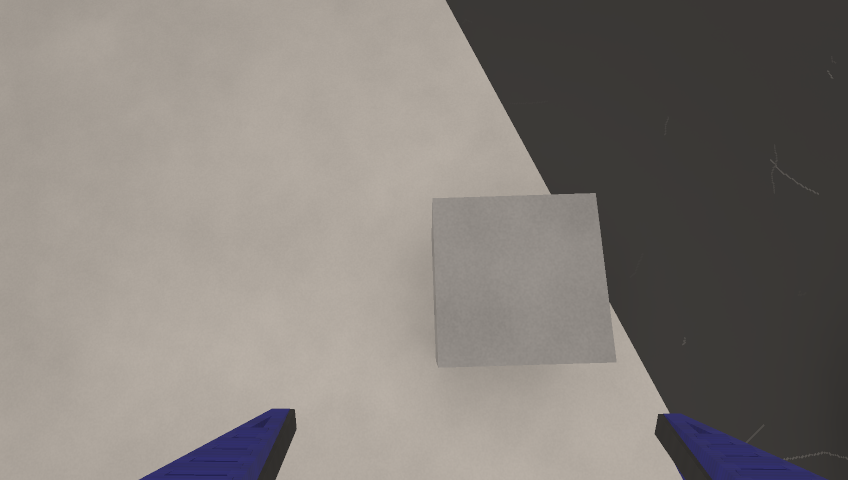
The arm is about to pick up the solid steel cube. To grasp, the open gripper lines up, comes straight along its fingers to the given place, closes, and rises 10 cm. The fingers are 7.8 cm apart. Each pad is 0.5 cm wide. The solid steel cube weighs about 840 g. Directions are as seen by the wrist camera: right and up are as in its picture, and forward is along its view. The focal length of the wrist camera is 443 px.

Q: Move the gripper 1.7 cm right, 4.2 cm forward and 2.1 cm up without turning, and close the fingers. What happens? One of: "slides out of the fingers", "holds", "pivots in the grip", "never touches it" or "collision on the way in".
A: holds

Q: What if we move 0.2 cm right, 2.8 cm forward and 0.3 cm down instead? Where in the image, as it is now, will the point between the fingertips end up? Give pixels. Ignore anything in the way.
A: [471, 391]

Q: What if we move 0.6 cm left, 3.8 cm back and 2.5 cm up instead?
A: [464, 344]

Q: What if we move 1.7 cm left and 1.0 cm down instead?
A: [396, 465]

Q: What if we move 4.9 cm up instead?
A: [474, 196]
